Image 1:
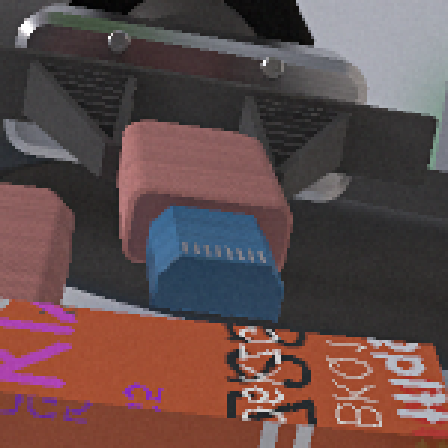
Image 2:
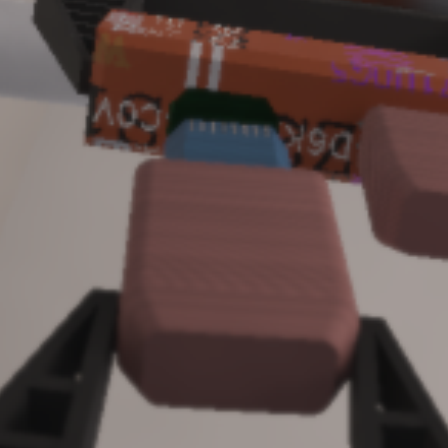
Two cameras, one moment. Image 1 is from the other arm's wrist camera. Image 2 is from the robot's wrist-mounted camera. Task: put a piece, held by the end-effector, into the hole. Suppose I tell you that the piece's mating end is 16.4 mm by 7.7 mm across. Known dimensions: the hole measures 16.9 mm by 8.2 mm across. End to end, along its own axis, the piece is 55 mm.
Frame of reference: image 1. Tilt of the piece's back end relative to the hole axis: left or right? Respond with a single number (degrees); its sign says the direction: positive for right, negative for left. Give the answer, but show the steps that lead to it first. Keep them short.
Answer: Tip at (220, 287)
50 mm back along its center line: (190, 160)
If it were straight, that would be at (217, 131)
The difference has a component of 28.2 px left
At about 6.1 px/mm, that's 28.2 / 6.1 = 4.6 mm
Its back end leans asin(4.6 / 50) = 5° that way, so its tip points right
Final answer: -5

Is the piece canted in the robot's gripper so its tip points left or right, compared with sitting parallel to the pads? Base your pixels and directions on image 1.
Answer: right

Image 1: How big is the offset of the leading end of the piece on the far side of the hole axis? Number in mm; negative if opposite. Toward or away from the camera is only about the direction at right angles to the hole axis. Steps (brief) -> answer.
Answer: Image 1: tip at (220, 287), hole at (228, 395)
Image 2: tip at (226, 149), hole at (224, 117)
Let g be the gap along the axis, d the offset away from image 1's camera, and s the offset to the right in image 1
s ≈ -0.8 mm
In image 1 it looks 13.7 mm out along the axis: 0.58 g - 0.81 d = 13.7
In image 2 it looks 4.1 mm out along the axis: 0.25 g + 0.96 d - 0.12 s = 4.1
Solving: g = 21.6 mm, d = -1.5 mm
Final answer: -1.5

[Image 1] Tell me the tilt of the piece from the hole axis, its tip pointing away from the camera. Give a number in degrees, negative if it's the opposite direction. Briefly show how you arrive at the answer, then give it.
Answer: Tip at (220, 287)
50 mm back along its center line: (190, 160)
If it were straight, that would be at (217, 131)
The difference has a component of 26.7 px away from the camera
At about 5.59 px/mm, that's 26.7 / 5.59 = 4.8 mm
Its back end leans asin(4.8 / 50) = 6° that way, so its tip points toward the camera
Final answer: -6
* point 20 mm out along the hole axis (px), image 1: (226, 303)
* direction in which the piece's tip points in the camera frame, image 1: [0.09, 0.36, -0.93]
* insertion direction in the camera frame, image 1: [0.00, 0.45, -0.89]
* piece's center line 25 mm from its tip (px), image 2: (230, 232)
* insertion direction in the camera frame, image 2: [-0.03, -0.19, 0.98]
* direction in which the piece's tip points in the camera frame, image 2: [-0.09, -0.31, 0.95]
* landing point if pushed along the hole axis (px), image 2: (231, 110)
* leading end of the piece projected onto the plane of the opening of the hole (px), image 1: (221, 385)

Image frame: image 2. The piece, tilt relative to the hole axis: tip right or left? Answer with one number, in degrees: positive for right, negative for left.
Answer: -3

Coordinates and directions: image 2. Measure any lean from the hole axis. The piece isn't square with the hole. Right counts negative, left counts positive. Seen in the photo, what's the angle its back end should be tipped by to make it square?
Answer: 3°

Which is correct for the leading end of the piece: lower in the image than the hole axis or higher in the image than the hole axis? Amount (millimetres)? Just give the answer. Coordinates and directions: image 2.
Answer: 1.2 mm higher
